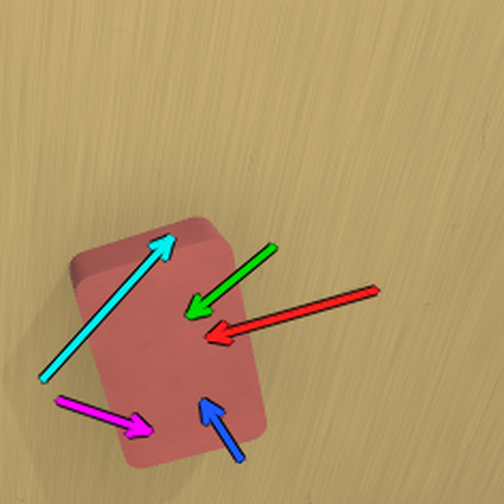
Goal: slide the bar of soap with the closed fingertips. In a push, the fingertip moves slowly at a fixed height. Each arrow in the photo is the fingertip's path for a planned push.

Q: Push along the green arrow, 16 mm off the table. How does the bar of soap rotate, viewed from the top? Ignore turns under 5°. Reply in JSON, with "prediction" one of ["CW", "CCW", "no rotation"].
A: {"prediction": "CCW"}
